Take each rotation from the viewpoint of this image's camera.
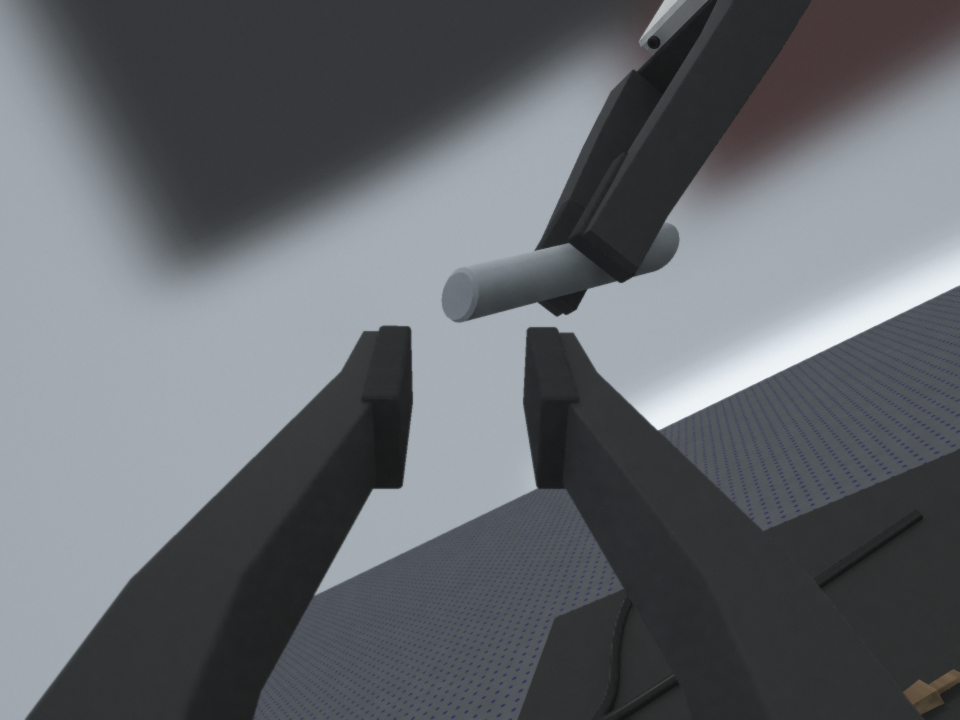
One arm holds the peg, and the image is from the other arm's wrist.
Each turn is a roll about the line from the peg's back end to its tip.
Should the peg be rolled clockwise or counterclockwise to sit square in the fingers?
Clockwise

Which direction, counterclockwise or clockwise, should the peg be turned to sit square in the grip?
Clockwise
